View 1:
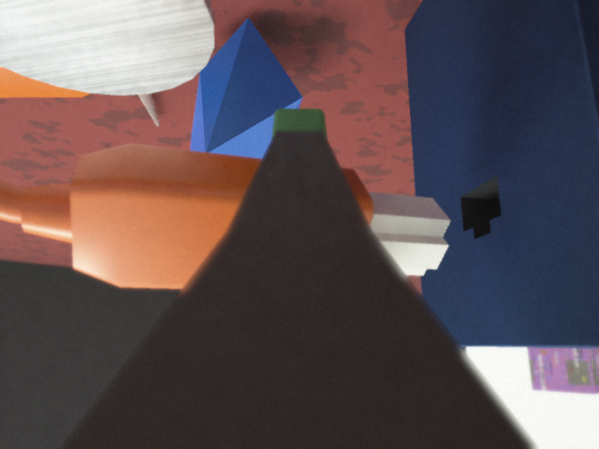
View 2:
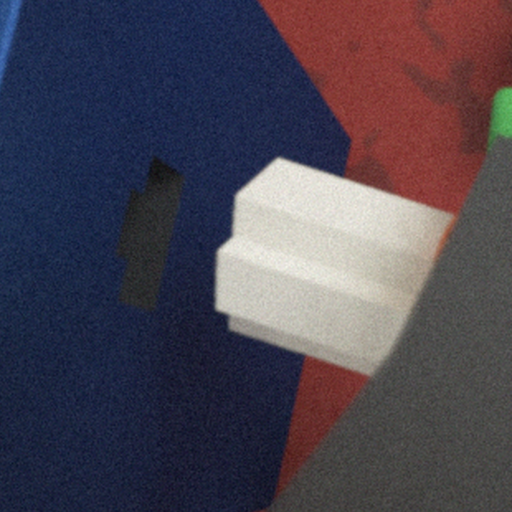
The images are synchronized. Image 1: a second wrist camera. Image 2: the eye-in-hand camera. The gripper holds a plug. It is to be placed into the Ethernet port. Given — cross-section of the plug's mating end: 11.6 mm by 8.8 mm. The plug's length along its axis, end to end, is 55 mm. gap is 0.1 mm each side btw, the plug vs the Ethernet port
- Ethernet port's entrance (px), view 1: [479, 205]
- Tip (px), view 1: [429, 237]
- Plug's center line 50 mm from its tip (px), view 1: [115, 215]
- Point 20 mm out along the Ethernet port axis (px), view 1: [372, 199]
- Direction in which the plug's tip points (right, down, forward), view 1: [0.95, 0.07, 0.30]
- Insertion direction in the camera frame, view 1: [0.98, 0.05, 0.18]
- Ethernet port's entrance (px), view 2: [153, 235]
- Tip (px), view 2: [250, 243]
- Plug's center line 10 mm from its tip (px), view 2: [376, 284]
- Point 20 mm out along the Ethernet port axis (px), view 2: [393, 281]
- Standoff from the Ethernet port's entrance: 10.0 mm
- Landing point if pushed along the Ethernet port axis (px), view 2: [120, 218]
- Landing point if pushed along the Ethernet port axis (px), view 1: [482, 239]

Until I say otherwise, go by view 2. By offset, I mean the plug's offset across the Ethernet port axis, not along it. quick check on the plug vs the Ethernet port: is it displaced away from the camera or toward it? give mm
toward the camera, 6.2 mm

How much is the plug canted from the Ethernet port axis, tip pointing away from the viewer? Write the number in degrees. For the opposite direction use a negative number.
+2

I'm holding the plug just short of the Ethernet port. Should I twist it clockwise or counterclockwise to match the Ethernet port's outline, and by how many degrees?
Clockwise, 41 degrees.

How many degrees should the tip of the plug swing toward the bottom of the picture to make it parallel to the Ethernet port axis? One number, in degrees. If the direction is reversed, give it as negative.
+7

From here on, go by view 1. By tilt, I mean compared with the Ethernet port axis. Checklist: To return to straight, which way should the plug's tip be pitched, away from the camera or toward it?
The tip should be pitched 7° toward the camera.

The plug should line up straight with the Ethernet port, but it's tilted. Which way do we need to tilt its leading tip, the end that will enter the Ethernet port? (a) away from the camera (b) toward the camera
b
